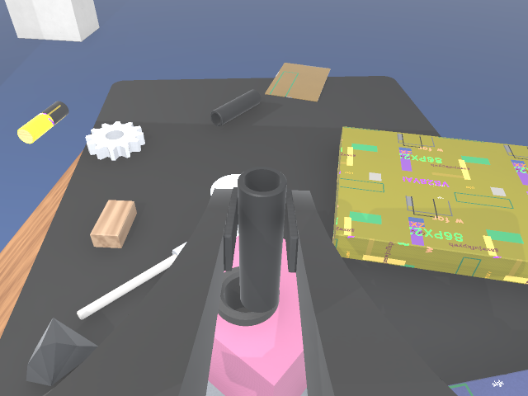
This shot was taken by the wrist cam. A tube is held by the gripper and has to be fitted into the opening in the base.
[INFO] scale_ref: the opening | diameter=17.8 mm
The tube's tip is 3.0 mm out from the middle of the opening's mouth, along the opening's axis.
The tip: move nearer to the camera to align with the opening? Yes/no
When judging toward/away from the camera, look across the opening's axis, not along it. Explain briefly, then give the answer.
Tip at x=259, y=296, opening at x=246, y=291
Gap along the axis ≈ 3.0 mm
Pushed straight in, it lands at x=259, y=301
Its miss has a component of 9.9 px nearer to the camera
Scale that way ≈ 2.11 px/mm
Offset = 9.9 / 2.11 = 4.7 mm
Final answer: no

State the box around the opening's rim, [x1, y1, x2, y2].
[223, 273, 268, 310]

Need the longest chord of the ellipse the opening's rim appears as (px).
45

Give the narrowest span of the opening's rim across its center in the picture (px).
36

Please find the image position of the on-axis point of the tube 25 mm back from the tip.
x=260, y=250

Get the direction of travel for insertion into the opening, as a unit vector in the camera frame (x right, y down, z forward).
[-0.02, 0.77, 0.64]

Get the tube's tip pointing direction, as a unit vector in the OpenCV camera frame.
[-0.02, 0.77, 0.64]

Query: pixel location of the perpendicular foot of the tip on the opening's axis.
x=246, y=286
